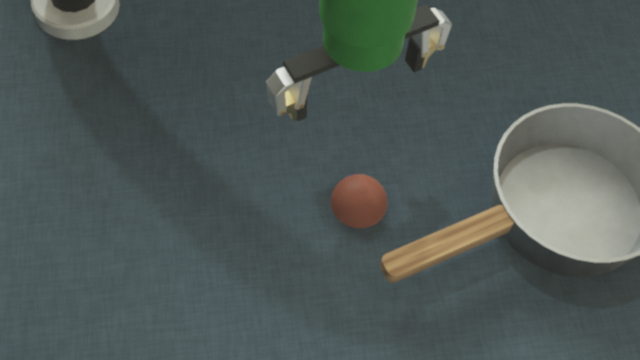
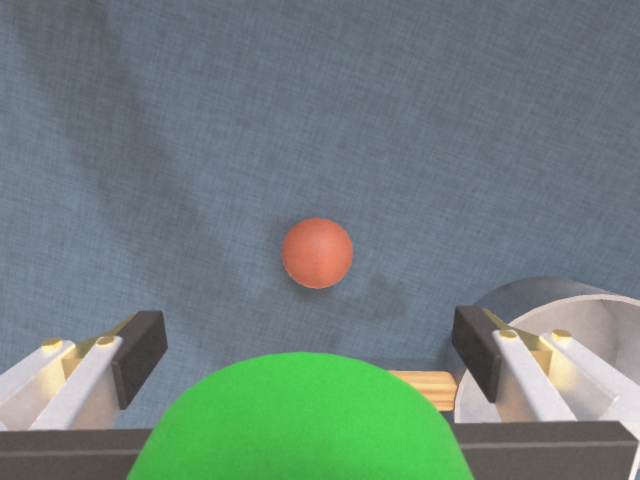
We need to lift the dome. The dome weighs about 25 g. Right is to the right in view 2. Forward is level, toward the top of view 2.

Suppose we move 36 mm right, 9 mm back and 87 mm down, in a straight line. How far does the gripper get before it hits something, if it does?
All the way

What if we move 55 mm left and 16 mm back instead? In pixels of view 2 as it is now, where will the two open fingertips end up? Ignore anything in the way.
(15, 372) and (293, 367)

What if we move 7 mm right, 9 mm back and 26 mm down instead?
(209, 317) and (444, 313)

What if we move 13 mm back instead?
(170, 362) and (449, 357)

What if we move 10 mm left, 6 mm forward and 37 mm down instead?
(174, 274) and (401, 270)

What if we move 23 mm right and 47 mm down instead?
(254, 277) and (466, 274)

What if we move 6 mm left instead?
(147, 330) and (433, 325)

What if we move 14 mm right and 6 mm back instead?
(208, 344) and (491, 340)
